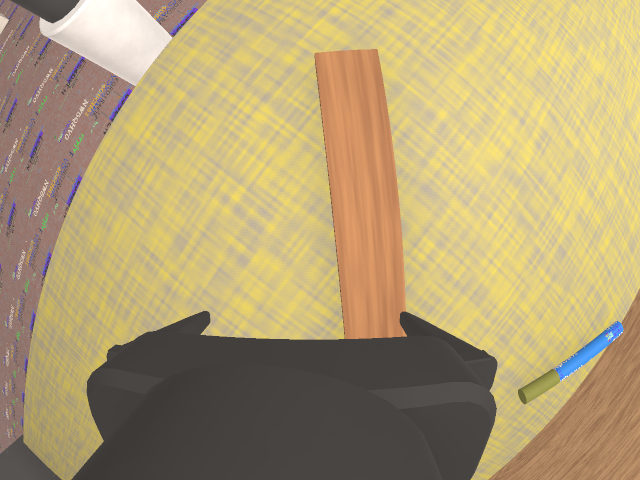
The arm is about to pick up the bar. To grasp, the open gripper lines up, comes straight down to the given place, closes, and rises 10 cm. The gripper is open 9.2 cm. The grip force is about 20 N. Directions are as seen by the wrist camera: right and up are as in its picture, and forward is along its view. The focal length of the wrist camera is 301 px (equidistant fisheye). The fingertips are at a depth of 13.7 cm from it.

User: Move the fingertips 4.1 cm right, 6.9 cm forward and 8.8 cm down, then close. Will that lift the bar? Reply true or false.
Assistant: false
